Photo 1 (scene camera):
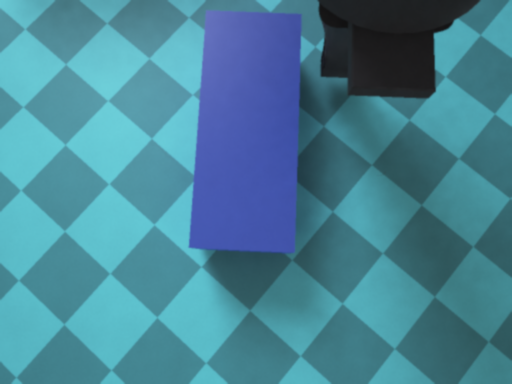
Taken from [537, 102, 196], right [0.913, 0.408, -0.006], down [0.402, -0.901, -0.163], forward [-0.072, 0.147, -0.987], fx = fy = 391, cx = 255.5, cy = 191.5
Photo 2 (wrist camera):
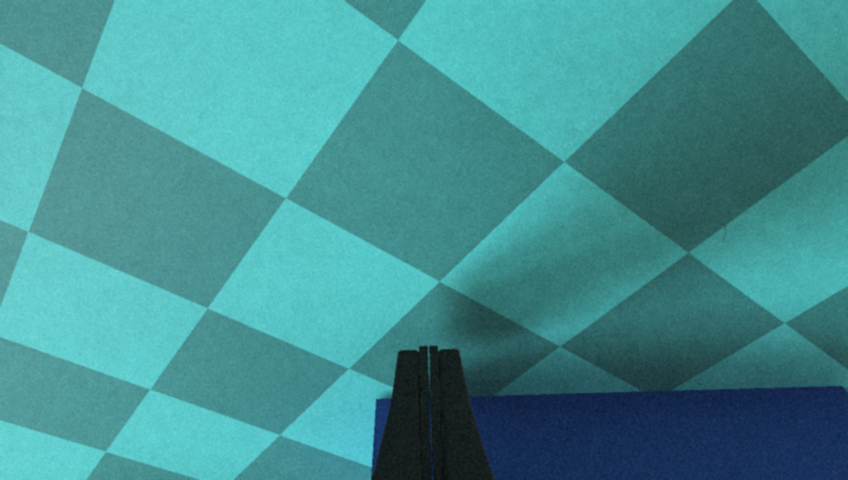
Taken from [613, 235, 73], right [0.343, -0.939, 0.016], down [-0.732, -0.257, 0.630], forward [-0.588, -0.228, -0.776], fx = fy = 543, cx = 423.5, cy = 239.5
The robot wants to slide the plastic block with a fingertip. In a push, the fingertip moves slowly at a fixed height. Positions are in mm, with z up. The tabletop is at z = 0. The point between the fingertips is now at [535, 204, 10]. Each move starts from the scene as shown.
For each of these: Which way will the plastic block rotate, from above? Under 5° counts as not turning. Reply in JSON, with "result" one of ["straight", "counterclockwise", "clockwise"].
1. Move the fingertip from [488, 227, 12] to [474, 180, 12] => {"result": "counterclockwise"}
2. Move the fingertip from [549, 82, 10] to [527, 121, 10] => {"result": "straight"}
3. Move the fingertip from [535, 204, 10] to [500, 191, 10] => {"result": "counterclockwise"}
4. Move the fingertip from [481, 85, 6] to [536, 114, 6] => {"result": "counterclockwise"}
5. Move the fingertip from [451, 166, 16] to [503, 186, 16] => {"result": "clockwise"}
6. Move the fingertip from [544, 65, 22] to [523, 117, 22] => {"result": "straight"}
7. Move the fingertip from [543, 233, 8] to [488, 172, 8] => {"result": "counterclockwise"}
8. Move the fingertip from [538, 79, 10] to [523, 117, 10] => {"result": "straight"}
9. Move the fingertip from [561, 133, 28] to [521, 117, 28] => {"result": "clockwise"}
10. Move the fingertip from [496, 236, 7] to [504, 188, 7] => {"result": "straight"}
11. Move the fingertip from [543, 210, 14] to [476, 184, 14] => {"result": "counterclockwise"}
